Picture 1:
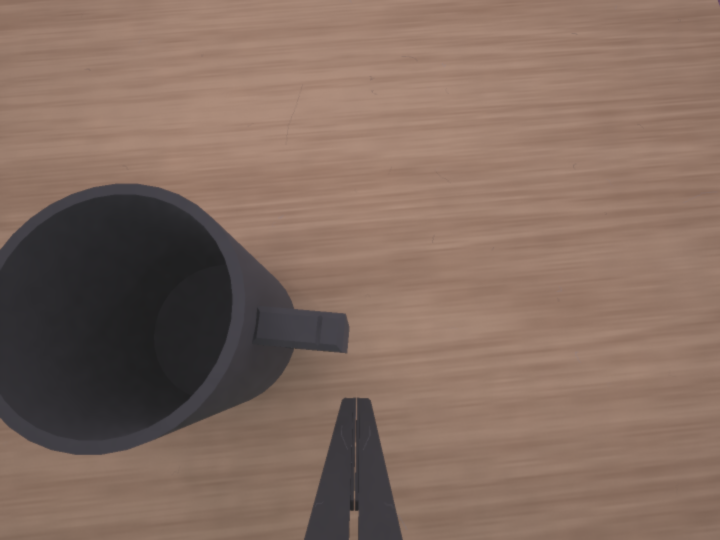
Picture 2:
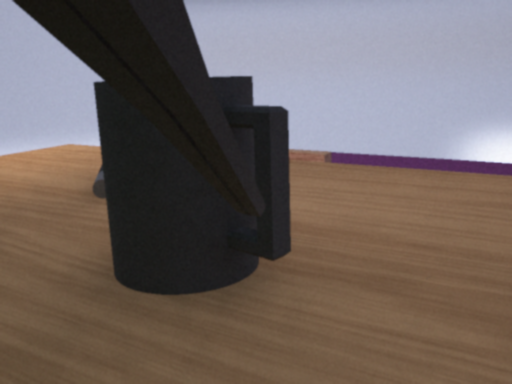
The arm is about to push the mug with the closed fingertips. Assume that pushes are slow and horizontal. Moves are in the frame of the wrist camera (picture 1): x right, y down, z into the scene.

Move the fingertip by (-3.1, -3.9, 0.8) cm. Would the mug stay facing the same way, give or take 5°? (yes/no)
no

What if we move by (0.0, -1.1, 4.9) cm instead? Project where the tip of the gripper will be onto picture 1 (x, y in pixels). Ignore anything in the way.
(357, 348)

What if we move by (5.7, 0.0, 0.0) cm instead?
(504, 401)
